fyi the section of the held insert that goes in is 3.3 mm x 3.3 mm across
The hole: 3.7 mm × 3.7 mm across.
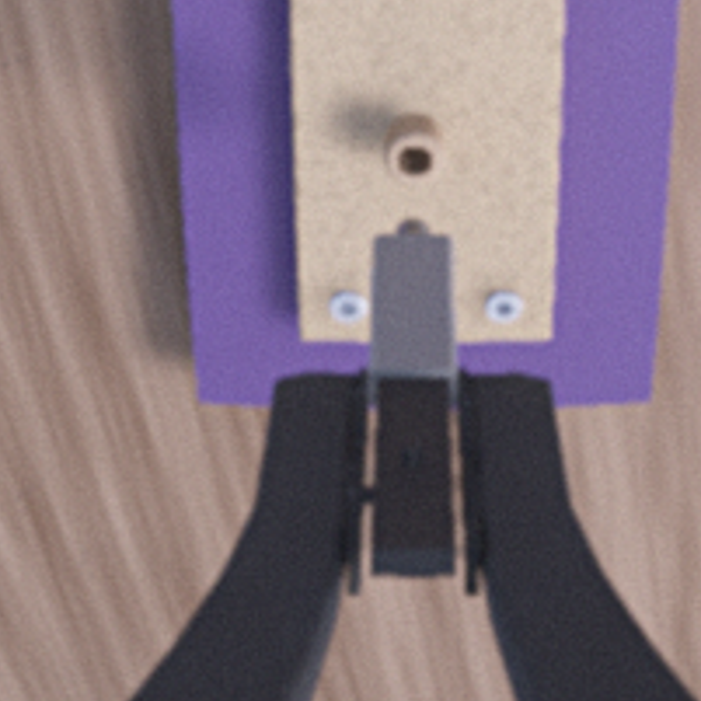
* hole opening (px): (414, 161)
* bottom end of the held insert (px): (412, 231)
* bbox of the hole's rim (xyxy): [396, 145, 432, 176]
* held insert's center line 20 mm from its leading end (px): (412, 342)
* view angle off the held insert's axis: 29°
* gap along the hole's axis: 8 mm
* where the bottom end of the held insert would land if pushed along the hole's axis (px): (412, 194)
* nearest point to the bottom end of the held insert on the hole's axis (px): (414, 197)
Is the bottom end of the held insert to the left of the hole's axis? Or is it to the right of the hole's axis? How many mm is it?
0 mm
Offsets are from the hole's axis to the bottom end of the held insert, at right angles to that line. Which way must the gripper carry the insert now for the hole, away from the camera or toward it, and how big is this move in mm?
Toward the camera, 4 mm.
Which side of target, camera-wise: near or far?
Far.
